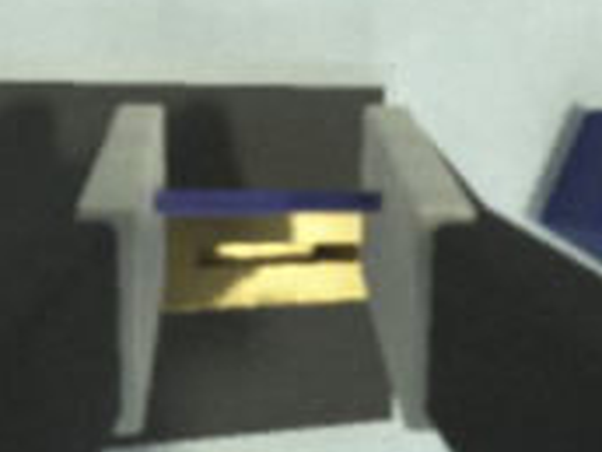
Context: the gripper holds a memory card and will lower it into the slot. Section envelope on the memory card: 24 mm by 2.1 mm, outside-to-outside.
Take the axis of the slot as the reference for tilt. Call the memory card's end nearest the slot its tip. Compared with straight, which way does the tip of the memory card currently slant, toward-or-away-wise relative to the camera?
Away from the camera

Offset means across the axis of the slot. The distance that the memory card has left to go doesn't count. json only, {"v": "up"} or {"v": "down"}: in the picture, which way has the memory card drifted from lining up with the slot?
{"v": "up"}

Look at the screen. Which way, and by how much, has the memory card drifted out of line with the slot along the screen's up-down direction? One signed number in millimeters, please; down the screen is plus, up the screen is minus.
-6.0 mm

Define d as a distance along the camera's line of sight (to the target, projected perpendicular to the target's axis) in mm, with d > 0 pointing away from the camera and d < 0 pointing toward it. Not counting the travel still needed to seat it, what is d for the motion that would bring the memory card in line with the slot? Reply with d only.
7.1

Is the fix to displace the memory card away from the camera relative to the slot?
Yes
